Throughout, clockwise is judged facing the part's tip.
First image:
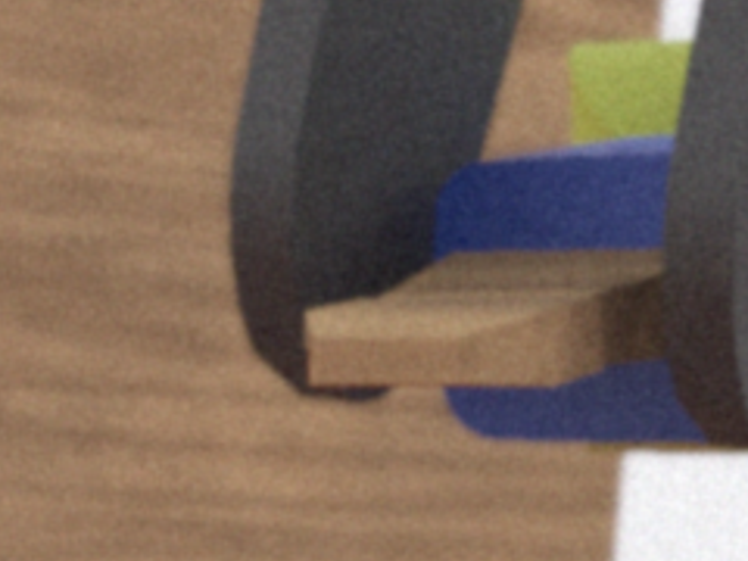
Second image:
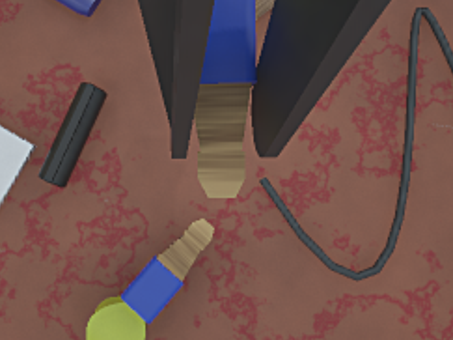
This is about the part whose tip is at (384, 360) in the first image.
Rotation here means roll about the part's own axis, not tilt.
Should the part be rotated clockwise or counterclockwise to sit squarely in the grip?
clockwise

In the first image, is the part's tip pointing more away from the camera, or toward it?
toward

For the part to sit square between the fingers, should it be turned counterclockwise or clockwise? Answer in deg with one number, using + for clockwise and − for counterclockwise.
6
